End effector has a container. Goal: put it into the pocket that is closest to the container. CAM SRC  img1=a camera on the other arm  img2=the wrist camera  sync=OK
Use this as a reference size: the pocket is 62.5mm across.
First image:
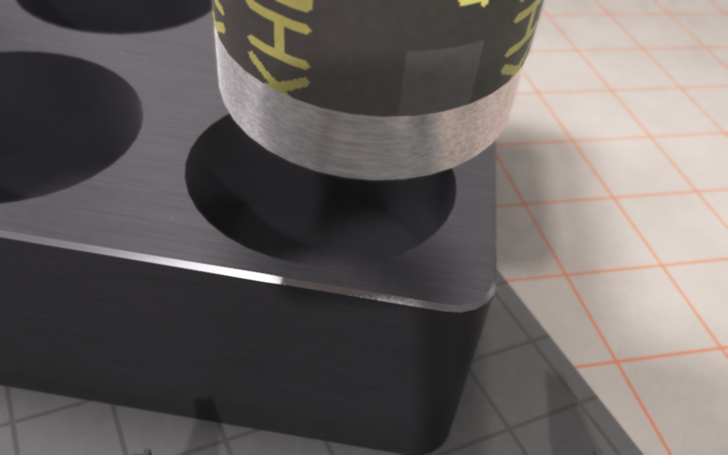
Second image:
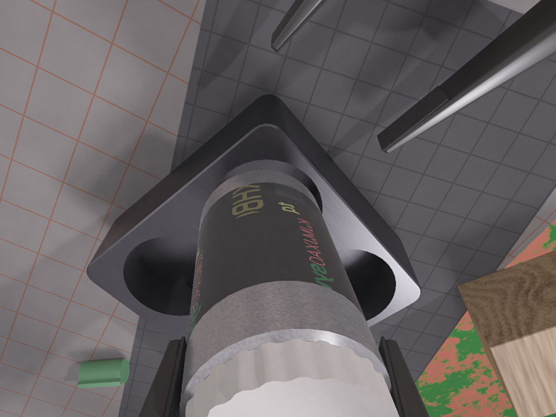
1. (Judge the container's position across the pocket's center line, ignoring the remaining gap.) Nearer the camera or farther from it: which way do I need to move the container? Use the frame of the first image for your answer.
Farther from it.

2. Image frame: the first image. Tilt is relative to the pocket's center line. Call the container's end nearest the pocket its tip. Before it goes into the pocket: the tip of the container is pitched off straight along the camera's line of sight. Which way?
Away from the lens

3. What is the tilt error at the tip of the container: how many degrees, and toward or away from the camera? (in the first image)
7.0° away from the camera

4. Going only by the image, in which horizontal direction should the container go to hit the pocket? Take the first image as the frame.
Leftward

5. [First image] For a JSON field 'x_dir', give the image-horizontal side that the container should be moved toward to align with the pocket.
left

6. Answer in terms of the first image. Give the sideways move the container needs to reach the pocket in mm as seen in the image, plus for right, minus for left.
-7.4 mm
